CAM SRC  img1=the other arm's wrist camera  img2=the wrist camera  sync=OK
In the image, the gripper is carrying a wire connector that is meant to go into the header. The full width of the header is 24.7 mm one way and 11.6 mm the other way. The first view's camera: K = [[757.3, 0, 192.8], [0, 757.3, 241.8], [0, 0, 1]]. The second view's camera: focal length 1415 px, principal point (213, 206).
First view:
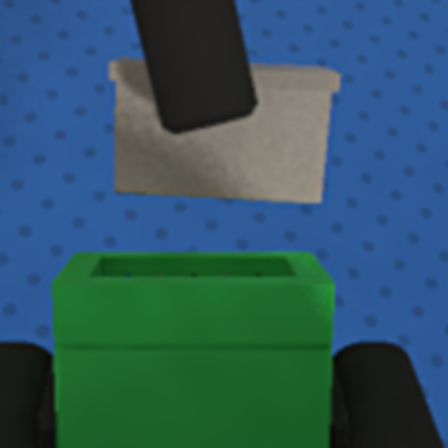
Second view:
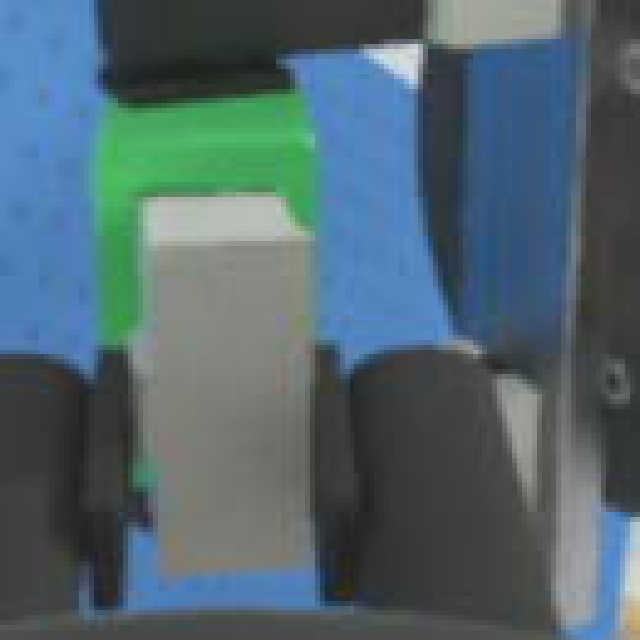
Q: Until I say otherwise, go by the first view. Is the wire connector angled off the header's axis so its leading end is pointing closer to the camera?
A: no
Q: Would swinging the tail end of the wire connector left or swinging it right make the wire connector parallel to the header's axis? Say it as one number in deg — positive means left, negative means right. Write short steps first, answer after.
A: Leading end at (216, 188)
10 mm back along its center line: (221, 106)
If it were straight, that would be at (217, 106)
The difference has a component of 4.0 px right
At about 8.36 px/mm, that's 4.0 / 8.36 = 0.5 mm
Its tail end leans asin(0.5 / 10) = 3° that way, so its leading end points left
=> 3
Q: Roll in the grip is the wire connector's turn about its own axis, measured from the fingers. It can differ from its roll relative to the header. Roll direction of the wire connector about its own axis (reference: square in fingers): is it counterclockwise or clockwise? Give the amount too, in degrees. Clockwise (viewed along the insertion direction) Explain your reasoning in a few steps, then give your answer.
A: Across its leading end, its midline runs from (119, 183) to (314, 193)
Square in the fingers, that would run from (119, 184) to (314, 193)
So it's rolled about 0°
=> 0°
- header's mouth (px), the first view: (193, 266)
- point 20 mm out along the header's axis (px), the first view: (193, 104)
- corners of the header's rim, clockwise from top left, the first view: (100, 257), (286, 257), (297, 277), (88, 277)
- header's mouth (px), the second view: (208, 322)
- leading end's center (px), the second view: (210, 337)
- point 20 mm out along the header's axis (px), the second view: (209, 428)
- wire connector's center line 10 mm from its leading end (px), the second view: (224, 386)
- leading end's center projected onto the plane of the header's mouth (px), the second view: (209, 291)
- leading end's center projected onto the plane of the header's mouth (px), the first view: (216, 267)
